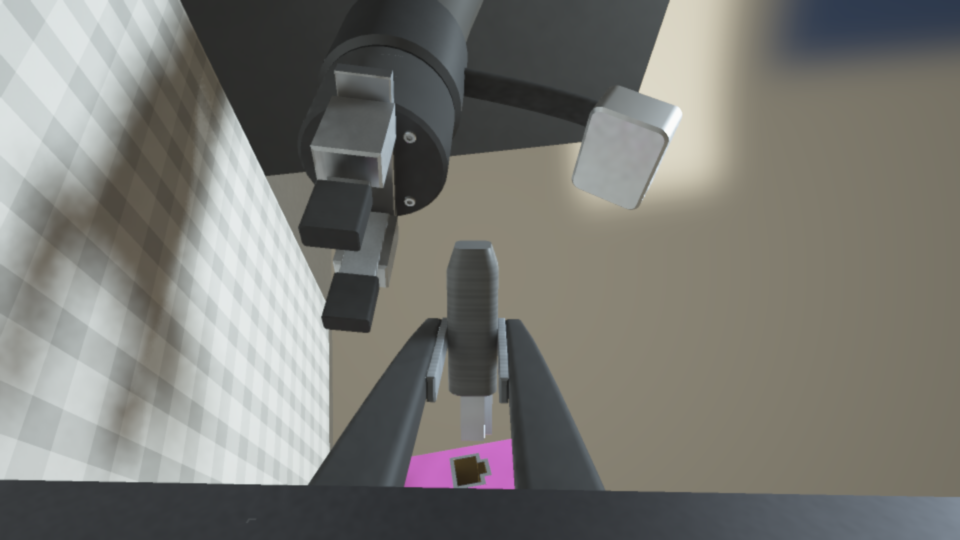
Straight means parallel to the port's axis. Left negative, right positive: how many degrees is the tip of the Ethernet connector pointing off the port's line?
-5.8°
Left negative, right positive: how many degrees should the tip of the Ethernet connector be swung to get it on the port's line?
5.8°
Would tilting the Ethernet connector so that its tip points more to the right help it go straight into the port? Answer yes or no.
yes
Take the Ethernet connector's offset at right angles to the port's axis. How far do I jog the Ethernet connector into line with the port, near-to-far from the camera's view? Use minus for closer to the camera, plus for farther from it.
-3 mm
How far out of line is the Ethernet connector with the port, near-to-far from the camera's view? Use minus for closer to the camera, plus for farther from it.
+3 mm
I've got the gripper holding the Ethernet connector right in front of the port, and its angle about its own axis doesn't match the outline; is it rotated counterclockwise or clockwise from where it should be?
It's rotated 9.8° clockwise from where it should be.
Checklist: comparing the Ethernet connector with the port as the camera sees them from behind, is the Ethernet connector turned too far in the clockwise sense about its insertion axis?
Yes
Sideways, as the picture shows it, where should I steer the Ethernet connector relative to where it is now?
Further left
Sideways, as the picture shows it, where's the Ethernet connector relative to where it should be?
Too far right
